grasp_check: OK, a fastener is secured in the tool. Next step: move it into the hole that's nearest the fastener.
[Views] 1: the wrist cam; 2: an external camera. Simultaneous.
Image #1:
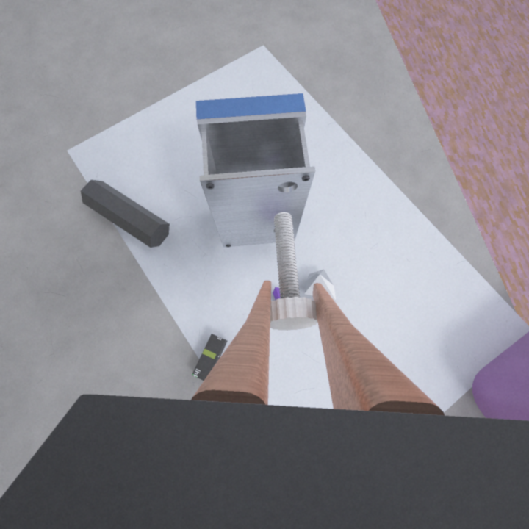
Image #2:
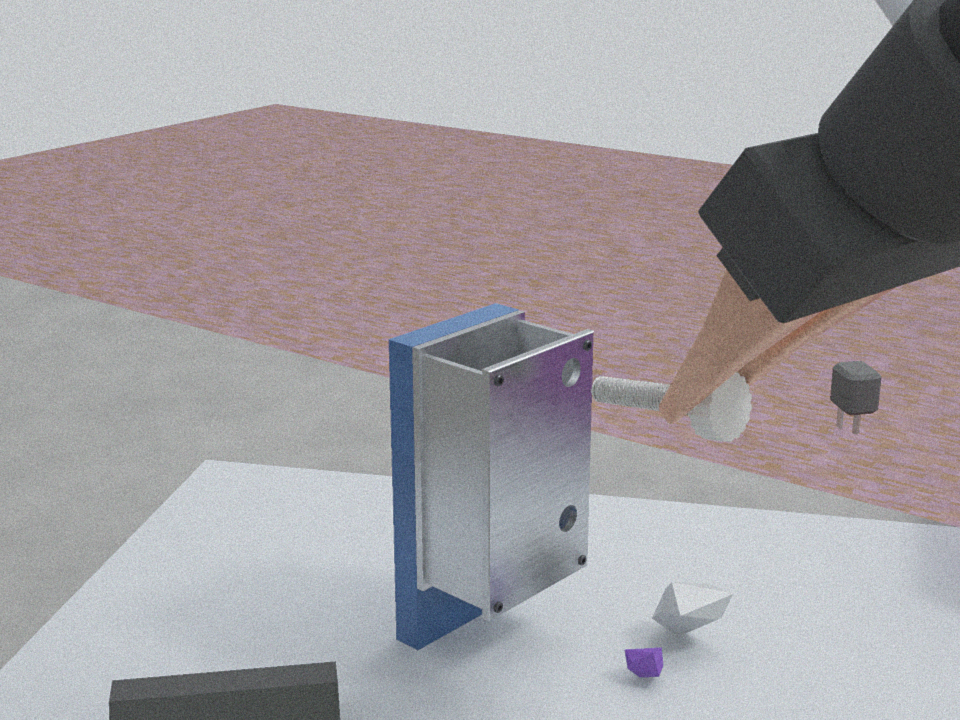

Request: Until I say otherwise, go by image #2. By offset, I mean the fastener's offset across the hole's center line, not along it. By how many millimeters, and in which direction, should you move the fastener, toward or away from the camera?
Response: 5 mm away from the camera
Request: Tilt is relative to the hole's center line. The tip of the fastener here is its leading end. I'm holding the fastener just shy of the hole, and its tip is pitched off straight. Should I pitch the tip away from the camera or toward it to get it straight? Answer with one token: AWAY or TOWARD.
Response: TOWARD
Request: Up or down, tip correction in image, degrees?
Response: Up 7°
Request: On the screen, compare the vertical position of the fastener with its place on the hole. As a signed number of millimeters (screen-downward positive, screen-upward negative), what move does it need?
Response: -3 mm
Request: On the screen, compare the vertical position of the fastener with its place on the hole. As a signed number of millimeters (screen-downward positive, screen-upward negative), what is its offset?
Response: +3 mm
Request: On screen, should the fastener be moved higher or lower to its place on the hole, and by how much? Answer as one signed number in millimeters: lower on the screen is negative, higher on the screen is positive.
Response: +3 mm
